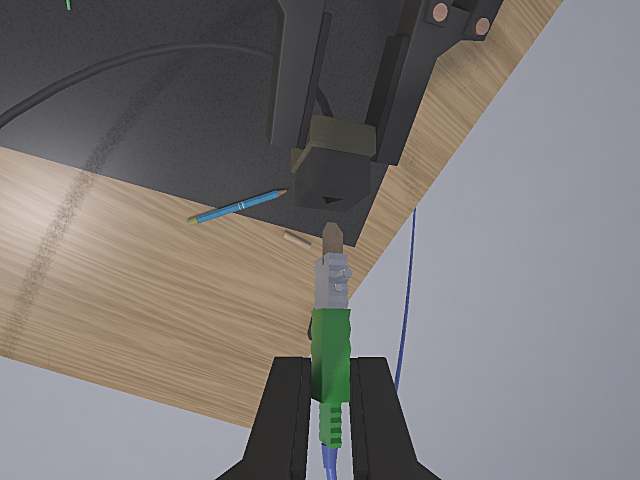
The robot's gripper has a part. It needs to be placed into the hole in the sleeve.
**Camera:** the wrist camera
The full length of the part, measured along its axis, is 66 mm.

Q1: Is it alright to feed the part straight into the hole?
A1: Yes. It's lined up and straight, so guide it straight in.

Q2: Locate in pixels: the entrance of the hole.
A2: (330, 200)

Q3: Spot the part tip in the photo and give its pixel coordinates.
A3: (330, 223)

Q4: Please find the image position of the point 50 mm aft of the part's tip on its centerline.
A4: (330, 383)

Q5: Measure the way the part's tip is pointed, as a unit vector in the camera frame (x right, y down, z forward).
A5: [0.01, -0.97, 0.24]

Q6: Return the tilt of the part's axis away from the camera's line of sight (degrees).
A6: 73°

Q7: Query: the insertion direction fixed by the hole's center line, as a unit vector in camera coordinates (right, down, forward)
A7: [0.01, -0.97, 0.24]

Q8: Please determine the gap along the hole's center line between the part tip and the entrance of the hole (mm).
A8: 8.1 mm

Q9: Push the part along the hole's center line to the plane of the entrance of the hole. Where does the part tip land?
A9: (330, 200)

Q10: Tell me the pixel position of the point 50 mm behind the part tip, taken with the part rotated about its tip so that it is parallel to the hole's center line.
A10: (329, 383)
